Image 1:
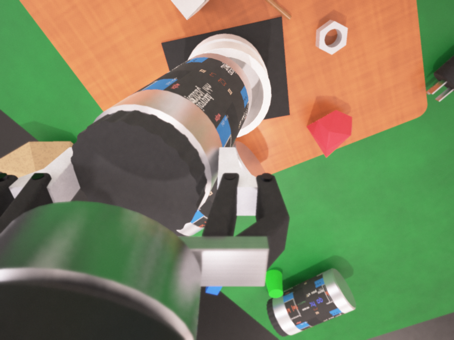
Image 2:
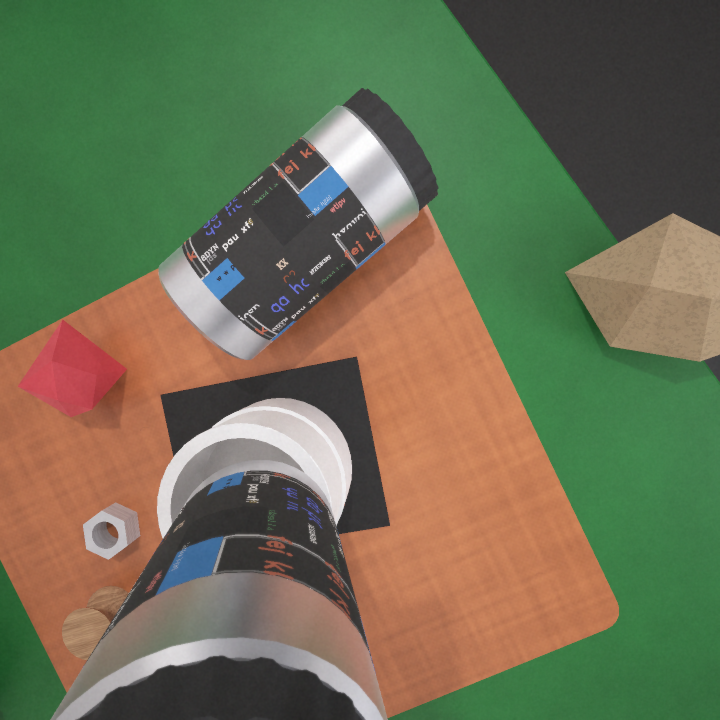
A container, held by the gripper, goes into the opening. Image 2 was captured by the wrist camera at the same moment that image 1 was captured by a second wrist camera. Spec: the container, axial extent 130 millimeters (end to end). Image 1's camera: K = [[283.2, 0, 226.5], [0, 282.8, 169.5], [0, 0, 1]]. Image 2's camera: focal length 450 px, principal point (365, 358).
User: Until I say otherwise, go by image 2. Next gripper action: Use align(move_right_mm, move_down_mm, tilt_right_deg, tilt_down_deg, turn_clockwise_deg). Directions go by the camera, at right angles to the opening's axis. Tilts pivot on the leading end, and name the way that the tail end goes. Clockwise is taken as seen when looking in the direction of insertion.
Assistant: align(-9.5, -5.7, -14, 0, 0)

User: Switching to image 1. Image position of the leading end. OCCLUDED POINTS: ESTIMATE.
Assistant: (213, 94)

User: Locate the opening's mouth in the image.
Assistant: (224, 97)

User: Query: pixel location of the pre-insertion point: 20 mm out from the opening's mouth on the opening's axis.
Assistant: (224, 105)

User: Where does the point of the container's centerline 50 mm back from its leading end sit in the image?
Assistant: (192, 117)

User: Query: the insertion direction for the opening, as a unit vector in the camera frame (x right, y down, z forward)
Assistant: [0.00, -0.54, 0.84]

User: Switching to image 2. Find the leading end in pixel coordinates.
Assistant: (257, 535)

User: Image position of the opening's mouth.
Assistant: (243, 512)

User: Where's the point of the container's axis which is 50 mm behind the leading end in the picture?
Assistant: (247, 603)

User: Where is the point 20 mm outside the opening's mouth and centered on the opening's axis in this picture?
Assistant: (226, 531)

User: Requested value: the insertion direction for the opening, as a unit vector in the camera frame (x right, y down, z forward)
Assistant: [0.07, -0.05, 1.00]

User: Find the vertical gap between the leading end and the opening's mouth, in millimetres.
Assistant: 9.5 mm

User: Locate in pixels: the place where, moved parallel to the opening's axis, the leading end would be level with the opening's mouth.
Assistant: (264, 525)

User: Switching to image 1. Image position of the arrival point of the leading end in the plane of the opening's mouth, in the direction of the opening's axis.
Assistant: (213, 91)
